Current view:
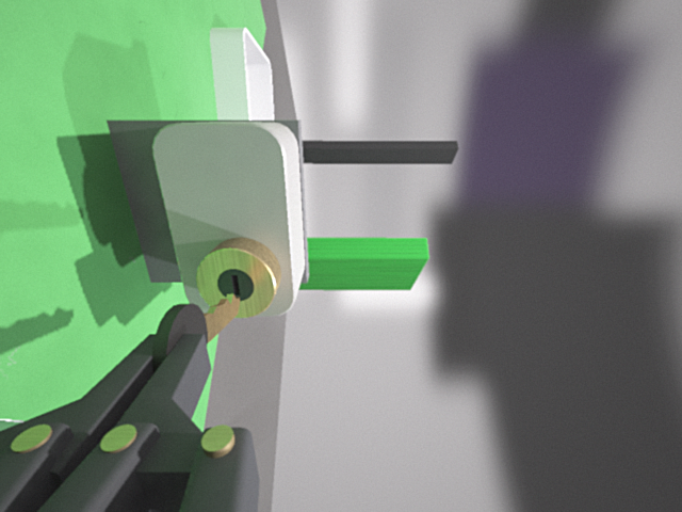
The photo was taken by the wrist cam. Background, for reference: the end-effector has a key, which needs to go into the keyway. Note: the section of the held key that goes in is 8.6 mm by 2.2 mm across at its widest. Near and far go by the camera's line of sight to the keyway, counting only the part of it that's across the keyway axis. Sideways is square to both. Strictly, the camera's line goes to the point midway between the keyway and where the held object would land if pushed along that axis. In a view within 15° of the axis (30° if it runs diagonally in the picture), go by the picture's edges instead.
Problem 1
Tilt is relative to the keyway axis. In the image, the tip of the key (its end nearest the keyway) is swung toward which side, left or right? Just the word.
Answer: right
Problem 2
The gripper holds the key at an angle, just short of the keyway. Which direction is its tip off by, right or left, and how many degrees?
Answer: Right, 8 degrees
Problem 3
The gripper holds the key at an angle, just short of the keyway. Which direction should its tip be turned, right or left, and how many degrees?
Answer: Left, 8 degrees
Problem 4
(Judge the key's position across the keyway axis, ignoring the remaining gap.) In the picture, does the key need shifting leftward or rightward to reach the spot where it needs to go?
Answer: It needs shifting leftward.
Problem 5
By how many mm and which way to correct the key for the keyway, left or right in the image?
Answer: 3.3 mm left
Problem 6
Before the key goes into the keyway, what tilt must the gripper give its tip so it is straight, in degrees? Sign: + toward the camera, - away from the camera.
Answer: +12°
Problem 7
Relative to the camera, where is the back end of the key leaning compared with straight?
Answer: Toward the camera
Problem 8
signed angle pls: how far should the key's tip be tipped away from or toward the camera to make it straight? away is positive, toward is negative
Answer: -12°
